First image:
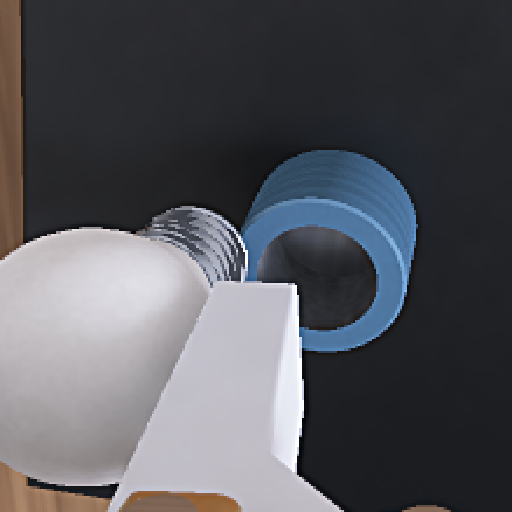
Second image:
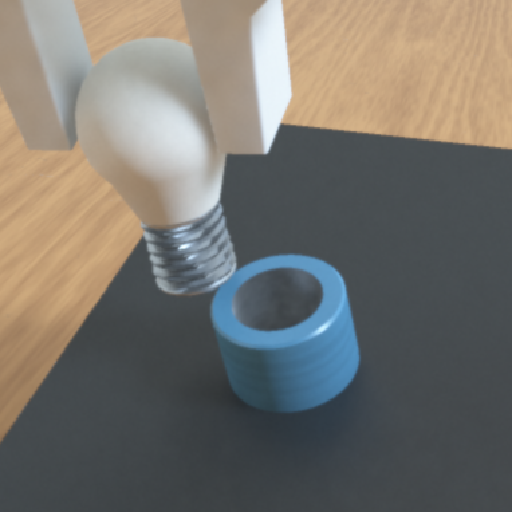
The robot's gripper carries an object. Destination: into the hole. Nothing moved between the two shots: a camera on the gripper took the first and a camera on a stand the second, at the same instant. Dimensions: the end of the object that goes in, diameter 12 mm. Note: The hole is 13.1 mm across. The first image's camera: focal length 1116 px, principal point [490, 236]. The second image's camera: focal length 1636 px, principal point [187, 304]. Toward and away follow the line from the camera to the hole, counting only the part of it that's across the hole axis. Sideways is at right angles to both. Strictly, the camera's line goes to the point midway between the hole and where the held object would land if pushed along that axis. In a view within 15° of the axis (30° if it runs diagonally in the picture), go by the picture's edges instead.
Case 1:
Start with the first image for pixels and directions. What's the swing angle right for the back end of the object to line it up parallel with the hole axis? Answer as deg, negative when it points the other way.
8
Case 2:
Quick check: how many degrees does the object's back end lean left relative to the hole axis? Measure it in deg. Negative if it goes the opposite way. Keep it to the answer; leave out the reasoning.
8
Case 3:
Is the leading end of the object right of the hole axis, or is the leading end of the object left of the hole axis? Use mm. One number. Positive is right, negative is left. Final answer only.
-12.6
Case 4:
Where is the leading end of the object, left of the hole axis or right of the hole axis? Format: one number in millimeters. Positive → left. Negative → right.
12.6
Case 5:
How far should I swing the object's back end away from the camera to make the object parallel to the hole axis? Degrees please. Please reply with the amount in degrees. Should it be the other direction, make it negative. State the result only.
7
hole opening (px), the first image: [317, 279]
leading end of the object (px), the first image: [196, 257]
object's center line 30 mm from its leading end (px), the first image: [68, 379]
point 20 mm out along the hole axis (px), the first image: [281, 388]
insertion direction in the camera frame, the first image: [0.03, -0.47, 0.88]
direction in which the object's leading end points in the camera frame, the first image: [0.10, -0.31, 0.95]
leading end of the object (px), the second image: [197, 275]
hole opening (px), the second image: [277, 298]
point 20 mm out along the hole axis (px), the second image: [250, 188]
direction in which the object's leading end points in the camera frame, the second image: [0.23, 0.83, 0.50]
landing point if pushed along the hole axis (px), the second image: [199, 281]
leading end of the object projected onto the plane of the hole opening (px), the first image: [199, 252]
